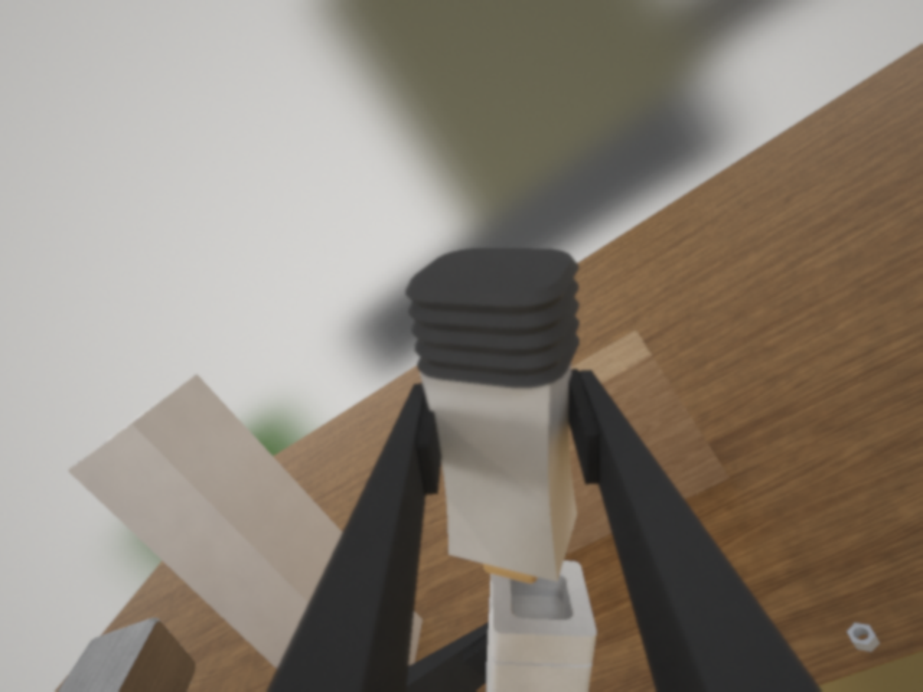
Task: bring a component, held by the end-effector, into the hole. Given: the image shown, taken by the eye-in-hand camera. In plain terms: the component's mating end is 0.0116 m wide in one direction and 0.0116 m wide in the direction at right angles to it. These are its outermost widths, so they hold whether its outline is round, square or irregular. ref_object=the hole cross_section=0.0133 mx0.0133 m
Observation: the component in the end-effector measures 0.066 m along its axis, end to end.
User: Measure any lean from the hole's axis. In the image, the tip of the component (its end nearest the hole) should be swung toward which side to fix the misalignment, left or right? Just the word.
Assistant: left
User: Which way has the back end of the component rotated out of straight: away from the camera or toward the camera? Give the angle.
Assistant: Toward the camera, 7°
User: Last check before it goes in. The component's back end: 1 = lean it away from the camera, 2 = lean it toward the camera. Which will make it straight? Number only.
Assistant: 1
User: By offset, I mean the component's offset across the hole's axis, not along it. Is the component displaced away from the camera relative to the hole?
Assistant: No
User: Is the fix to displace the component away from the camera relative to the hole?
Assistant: Yes
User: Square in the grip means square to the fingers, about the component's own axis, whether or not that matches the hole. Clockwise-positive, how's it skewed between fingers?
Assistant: +21°
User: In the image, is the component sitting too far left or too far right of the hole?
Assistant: Left
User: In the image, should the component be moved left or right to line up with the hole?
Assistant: Right
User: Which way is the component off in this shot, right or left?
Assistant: It's off to the left.
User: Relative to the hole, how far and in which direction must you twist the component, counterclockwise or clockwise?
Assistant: Twist it 21° counterclockwise.
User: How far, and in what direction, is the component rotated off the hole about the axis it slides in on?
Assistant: 21 degrees clockwise
